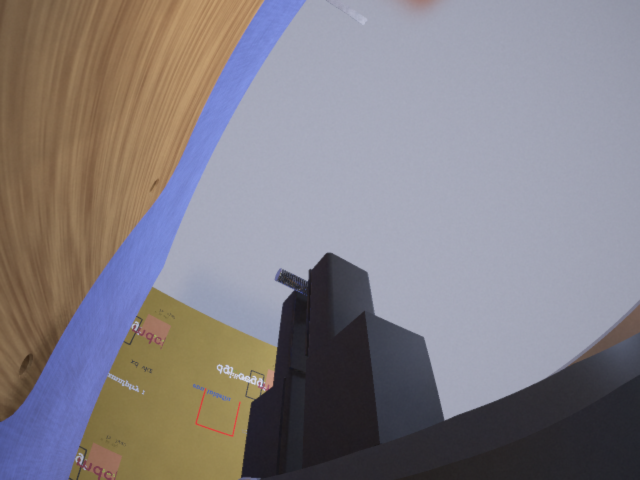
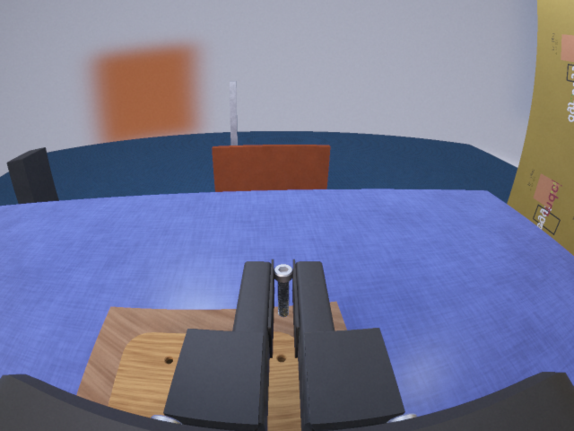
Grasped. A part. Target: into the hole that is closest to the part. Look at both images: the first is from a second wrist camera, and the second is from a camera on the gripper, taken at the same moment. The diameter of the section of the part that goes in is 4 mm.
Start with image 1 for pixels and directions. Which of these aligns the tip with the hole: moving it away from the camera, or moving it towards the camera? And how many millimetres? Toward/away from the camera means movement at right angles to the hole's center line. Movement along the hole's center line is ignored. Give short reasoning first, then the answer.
Image 1: tip at (277, 274), hole at (154, 186)
Image 2: tip at (283, 313), hole at (281, 358)
Let g be the gap along the axis, d the offset away from image 1's camera, and s the offset downward in image 1
s ≈ 4.2 mm
In image 1 it looks 39.3 mm out along the axis: 0.97 g + 0.23 d - 0.01 s = 39.3
In image 2 it looks 0.3 mm across the axis (right is positive): 0.61 d + 0.8 s = 0.3
Solving: g = 41.7 mm, d = -5.0 mm
Answer: 5.0 mm away
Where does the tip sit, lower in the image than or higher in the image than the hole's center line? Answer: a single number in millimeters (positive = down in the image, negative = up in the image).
4.2
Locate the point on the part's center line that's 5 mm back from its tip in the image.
(293, 281)
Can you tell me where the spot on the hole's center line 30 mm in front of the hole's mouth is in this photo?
(245, 239)
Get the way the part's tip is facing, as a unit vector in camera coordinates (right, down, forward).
[-0.83, -0.46, -0.32]
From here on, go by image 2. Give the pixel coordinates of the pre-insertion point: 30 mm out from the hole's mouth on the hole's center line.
(282, 320)
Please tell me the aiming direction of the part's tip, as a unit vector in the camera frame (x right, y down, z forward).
[0.00, 0.89, 0.46]
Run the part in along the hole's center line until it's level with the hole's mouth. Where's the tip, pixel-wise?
(282, 369)
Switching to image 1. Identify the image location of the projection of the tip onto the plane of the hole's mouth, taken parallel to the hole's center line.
(142, 198)
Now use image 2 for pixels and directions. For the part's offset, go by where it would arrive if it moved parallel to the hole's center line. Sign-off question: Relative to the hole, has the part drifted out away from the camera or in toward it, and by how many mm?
In toward the camera, 6.5 mm
